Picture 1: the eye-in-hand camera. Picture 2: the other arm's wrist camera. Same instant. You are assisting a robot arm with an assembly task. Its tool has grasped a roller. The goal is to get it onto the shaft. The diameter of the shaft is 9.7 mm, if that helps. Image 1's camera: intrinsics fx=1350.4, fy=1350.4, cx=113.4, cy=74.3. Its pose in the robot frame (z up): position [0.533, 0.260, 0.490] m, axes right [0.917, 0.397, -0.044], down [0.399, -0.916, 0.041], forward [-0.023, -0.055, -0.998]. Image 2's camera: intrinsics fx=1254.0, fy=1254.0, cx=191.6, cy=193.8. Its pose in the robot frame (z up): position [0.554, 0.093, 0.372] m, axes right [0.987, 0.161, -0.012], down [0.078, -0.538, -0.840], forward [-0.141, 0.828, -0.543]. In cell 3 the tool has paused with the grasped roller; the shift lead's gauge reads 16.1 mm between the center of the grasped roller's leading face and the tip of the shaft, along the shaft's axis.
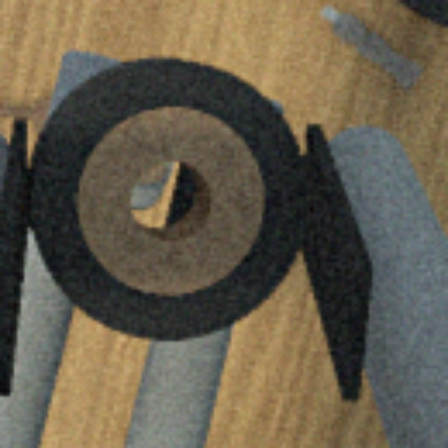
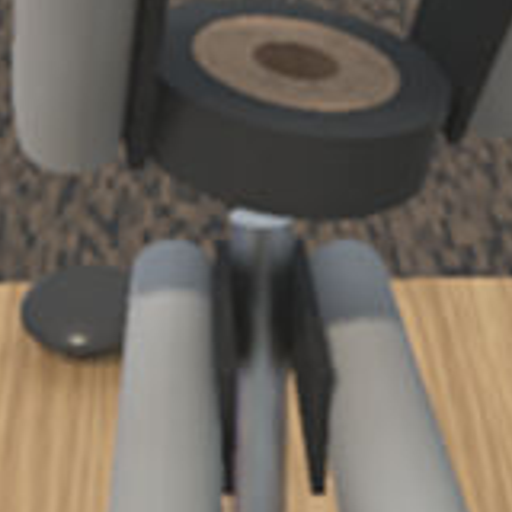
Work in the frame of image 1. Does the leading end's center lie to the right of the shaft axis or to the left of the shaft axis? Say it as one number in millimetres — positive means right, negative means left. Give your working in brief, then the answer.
Leading end at (158, 189), shaft at (172, 94)
Gap along the axis ≈ 16.1 mm
Pushed straight on, it lands at (151, 204)
Its miss has a component of 21.9 px left
Scale that way ≈ 6.12 px/mm
Offset = 21.9 / 6.12 = 3.6 mm
Answer: -3.6

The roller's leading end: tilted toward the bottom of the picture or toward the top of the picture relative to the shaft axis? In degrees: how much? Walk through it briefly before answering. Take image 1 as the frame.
Leading end at (158, 189)
10 mm back along its center line: (169, 199)
If it were straight, that would be at (163, 179)
The difference has a component of 19.5 px toward the bottom of the picture
At about 6.96 px/mm, that's 19.5 / 6.96 = 2.8 mm
Its tail end leans asin(2.8 / 10) = 16° that way, so its leading end points toward the top of the picture
Answer: 16° up

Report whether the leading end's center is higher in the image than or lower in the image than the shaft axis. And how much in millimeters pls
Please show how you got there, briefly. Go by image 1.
Leading end at (158, 189), shaft at (172, 94)
Gap along the axis ≈ 16.1 mm
Pushed straight on, it lands at (151, 204)
Its miss has a component of 110.8 px toward the bottom of the picture
Scale that way ≈ 6.04 px/mm
Offset = 110.8 / 6.04 = 18.3 mm
Answer: 18.3 mm lower

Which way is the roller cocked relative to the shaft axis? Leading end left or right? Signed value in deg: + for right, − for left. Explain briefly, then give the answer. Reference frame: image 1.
Leading end at (158, 189)
10 mm back along its center line: (169, 199)
If it were straight, that would be at (163, 179)
The difference has a component of 5.8 px right
At about 7.0 px/mm, that's 5.8 / 7.0 = 0.8 mm
Its tail end leans asin(0.8 / 10) = 5° that way, so its leading end points left
Answer: -5
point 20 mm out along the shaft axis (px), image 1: (183, 65)
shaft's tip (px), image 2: (261, 216)
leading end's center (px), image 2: (278, 142)
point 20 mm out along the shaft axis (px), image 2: (263, 85)
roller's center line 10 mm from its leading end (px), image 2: (293, 74)
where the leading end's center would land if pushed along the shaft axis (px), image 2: (276, 257)

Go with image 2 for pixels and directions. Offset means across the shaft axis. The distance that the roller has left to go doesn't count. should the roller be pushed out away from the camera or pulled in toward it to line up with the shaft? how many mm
pushed out away from the camera, 18.6 mm

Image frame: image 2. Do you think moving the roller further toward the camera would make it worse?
Yes
